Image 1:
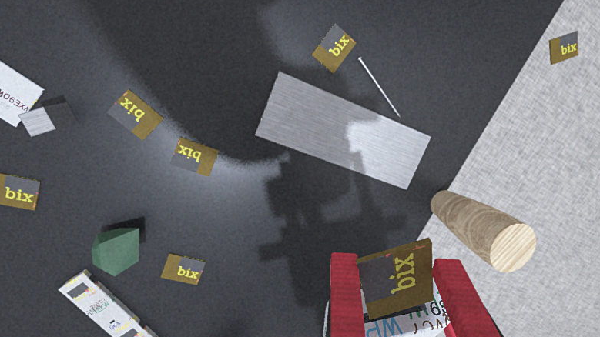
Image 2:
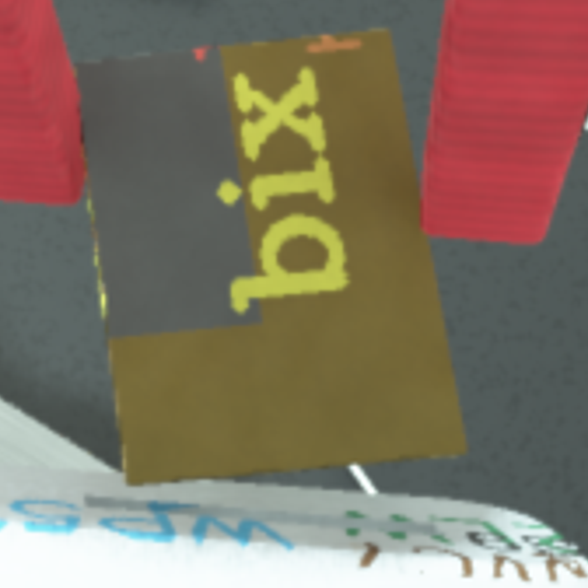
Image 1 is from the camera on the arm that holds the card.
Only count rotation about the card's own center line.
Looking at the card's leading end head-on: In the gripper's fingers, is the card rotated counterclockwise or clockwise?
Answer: Clockwise
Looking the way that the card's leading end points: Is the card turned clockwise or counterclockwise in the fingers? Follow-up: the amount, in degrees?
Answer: Counterclockwise, 14°
